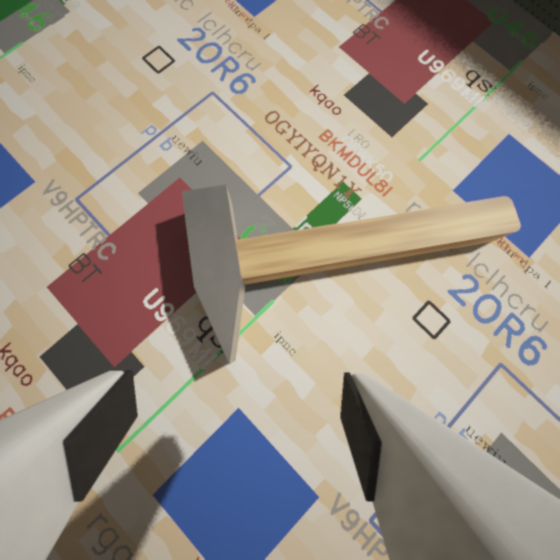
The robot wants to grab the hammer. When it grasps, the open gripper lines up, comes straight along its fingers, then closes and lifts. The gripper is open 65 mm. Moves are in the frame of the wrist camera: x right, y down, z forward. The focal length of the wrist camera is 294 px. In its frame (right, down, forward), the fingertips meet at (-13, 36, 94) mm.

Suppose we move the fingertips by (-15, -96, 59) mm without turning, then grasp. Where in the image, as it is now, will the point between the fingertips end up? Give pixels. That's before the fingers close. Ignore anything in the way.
(227, 165)

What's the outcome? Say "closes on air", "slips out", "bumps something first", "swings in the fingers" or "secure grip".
closes on air
